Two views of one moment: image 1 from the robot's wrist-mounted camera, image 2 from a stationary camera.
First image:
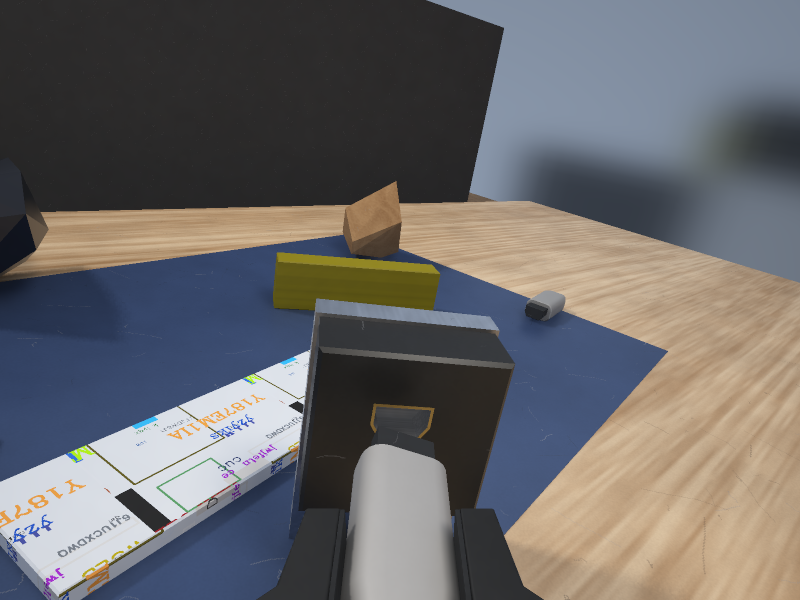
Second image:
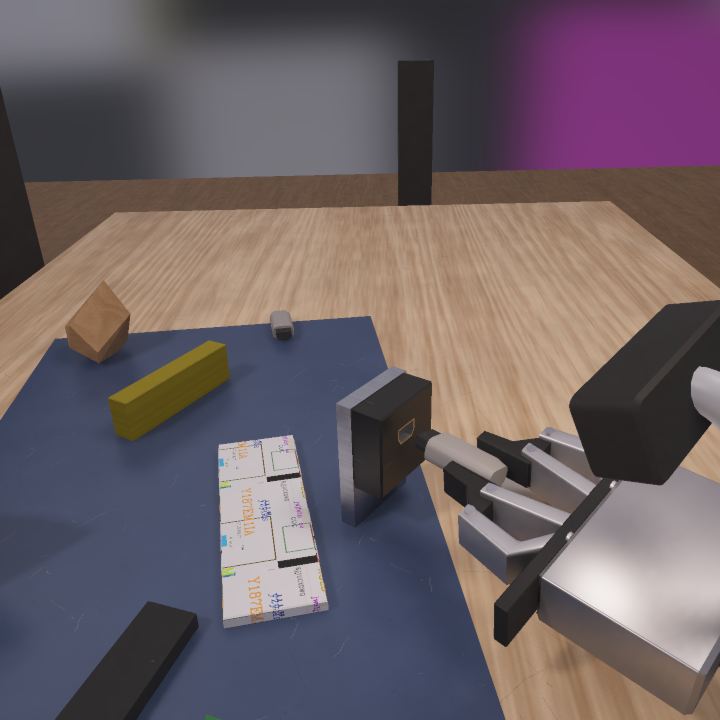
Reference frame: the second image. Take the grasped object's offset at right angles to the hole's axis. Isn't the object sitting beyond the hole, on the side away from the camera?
No

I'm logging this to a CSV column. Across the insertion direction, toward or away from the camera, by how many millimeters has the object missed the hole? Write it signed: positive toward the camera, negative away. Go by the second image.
2.4

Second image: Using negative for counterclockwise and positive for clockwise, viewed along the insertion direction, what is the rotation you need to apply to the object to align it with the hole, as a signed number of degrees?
-11.2°

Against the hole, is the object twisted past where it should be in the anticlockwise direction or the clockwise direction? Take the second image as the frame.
clockwise

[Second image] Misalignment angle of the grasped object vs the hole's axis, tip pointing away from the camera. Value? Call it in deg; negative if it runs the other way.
3.7

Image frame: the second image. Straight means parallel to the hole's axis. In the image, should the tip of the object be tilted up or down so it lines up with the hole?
down

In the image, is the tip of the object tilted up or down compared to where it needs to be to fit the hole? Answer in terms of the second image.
up

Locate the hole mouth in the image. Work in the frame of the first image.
[401, 422]

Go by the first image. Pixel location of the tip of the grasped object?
[400, 446]

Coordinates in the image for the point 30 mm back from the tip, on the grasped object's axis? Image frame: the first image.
[400, 567]

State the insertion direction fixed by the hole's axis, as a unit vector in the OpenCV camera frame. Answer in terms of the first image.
[-0.13, -0.38, 0.92]

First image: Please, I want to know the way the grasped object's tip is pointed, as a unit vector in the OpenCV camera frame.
[0.00, -0.41, 0.91]

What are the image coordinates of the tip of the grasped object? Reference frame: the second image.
[422, 438]

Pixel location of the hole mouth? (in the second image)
[406, 432]

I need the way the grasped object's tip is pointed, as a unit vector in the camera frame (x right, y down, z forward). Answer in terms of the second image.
[-0.71, -0.34, 0.61]

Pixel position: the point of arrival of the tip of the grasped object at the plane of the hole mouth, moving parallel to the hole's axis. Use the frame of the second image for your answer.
[404, 431]

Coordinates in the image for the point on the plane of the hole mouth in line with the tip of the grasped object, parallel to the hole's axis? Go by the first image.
[393, 417]

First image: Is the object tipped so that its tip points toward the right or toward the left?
Its tip points toward the right.

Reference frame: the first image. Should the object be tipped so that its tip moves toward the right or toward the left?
Its tip should move toward the left.
